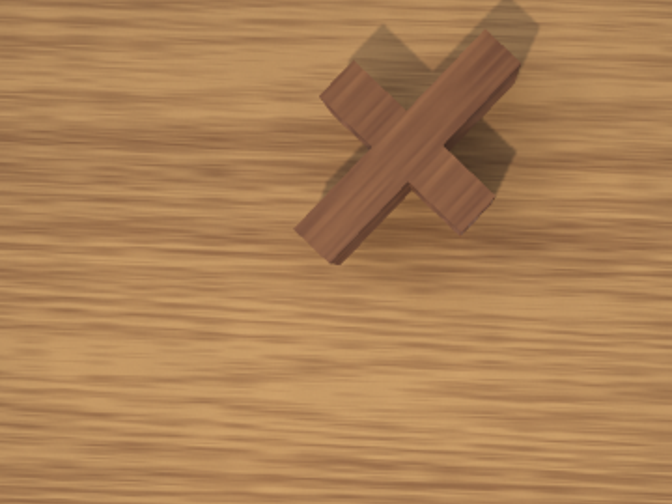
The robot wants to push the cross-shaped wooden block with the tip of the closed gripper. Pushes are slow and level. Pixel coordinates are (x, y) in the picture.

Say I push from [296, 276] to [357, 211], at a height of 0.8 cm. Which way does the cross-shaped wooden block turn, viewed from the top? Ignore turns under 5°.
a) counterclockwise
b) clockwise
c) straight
c
